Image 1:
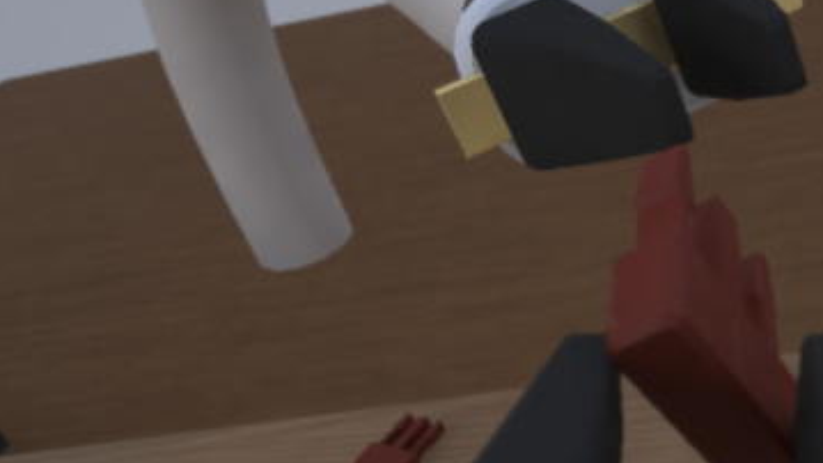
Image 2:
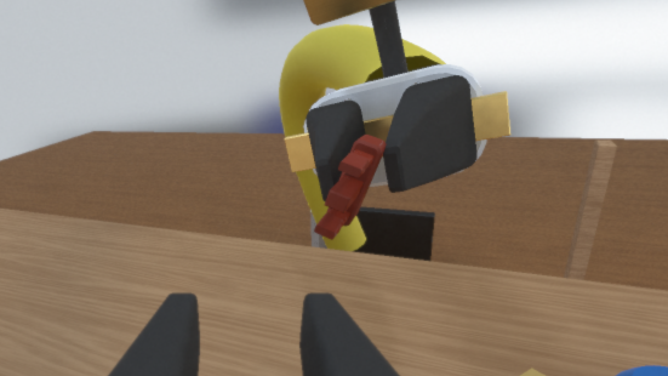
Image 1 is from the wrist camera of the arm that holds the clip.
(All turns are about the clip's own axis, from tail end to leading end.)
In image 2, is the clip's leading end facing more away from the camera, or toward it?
Toward

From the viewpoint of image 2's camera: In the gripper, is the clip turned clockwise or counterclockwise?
Clockwise

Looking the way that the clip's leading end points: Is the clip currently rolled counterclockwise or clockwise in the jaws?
Counterclockwise

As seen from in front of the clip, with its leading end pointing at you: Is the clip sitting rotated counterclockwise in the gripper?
No

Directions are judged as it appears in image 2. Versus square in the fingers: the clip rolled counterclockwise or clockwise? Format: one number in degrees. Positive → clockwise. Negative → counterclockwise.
31
